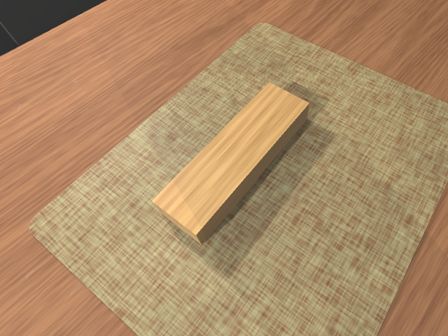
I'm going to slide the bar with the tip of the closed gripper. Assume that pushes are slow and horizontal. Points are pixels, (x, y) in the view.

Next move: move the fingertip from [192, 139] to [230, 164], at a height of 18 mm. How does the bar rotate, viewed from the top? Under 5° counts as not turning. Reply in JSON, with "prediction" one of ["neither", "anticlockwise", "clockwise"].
{"prediction": "anticlockwise"}
